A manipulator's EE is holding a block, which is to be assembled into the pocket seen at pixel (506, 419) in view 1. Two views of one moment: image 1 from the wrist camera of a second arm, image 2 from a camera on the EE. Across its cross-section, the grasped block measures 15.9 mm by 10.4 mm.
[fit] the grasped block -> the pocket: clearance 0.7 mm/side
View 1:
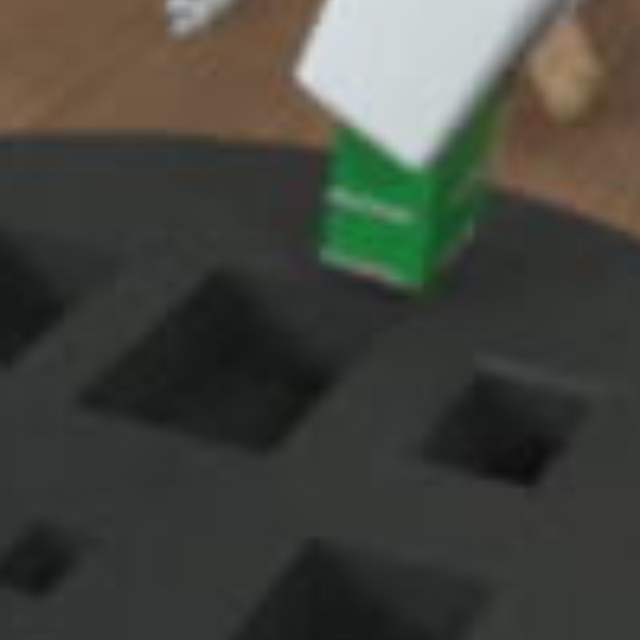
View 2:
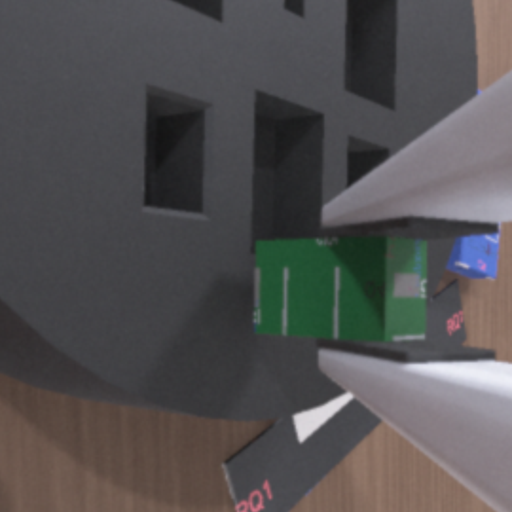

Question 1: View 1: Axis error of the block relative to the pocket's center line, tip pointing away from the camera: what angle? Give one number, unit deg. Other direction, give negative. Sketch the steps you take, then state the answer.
If it were straight, the block would be seen about 62° from end-on
It's seen about 60° from end-on
Its back end leans 62 - 60 = 2° nearer to the camera, so its tip points further from the camera
Answer: 2
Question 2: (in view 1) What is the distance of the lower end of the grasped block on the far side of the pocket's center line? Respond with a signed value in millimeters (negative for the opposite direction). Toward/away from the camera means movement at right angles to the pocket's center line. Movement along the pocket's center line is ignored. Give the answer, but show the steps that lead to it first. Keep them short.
View 1: tip at (403, 241), pocket at (506, 419)
View 2: tip at (277, 287), pocket at (180, 155)
Let g be the gap along the axis, d the offset away from view 1's camera, and s the offset to the right in view 1
s ≈ -10.6 mm
In view 1 it looks 17.3 mm out along the axis: 0.84 g + 0.54 d + 0.02 s = 17.3
In view 2 it looks 24.6 mm across the axis (down is positive): 0.99 d + 0.11 s = 24.6
Solving: g = 4.1 mm, d = 26.0 mm
Answer: 26.0
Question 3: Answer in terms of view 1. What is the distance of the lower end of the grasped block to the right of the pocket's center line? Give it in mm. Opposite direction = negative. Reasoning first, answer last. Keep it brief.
Tip at (403, 241), pocket at (506, 419)
Gap along the axis ≈ 4.1 mm
Pushed straight in, it lands at (402, 276)
Its miss has a component of 110.2 px to the left
Scale that way ≈ 10.36 px/mm
Offset = 110.2 / 10.36 = 10.6 mm
Answer: -10.6
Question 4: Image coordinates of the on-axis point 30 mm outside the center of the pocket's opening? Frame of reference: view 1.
(525, 119)
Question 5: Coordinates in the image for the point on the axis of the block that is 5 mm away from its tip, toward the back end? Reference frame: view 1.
(409, 198)
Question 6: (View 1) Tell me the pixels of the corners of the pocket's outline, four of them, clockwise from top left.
(480, 360), (598, 388), (534, 483), (409, 451)
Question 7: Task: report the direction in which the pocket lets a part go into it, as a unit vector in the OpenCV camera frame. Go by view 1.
[-0.07, 0.85, 0.52]
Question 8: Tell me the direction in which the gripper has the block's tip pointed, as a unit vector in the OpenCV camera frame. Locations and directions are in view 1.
[-0.16, 0.82, 0.55]
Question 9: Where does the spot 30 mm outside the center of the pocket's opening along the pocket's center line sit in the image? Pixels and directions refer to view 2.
(332, 139)
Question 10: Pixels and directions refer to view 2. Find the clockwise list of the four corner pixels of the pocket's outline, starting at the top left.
(150, 91), (209, 109), (206, 213), (147, 205)
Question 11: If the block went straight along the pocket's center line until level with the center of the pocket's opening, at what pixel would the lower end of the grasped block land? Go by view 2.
(259, 287)
